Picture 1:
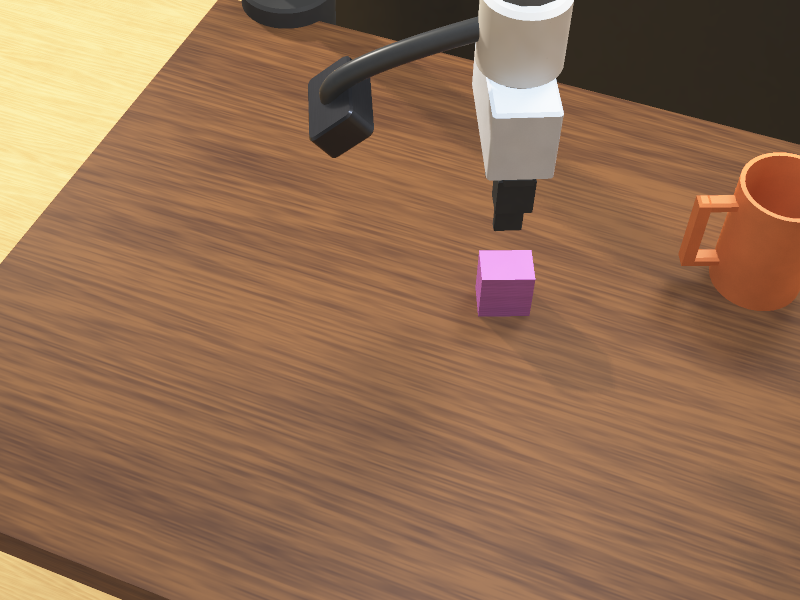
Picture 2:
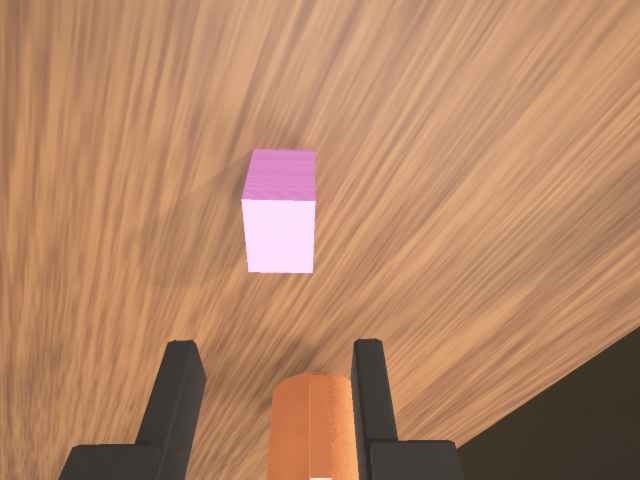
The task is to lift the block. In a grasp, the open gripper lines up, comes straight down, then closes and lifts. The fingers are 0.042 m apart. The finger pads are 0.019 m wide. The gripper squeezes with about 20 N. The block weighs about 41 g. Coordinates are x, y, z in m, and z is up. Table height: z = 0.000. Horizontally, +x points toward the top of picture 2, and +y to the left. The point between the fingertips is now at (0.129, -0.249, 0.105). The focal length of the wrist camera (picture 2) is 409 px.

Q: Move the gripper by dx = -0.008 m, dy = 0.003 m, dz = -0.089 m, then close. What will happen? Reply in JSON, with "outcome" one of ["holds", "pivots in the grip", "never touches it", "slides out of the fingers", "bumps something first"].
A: {"outcome": "holds"}

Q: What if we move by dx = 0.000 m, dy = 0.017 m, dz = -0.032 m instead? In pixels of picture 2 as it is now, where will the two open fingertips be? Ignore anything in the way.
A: (172, 278) and (295, 277)

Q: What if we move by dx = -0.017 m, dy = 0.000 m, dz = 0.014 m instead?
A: (203, 436) and (352, 434)
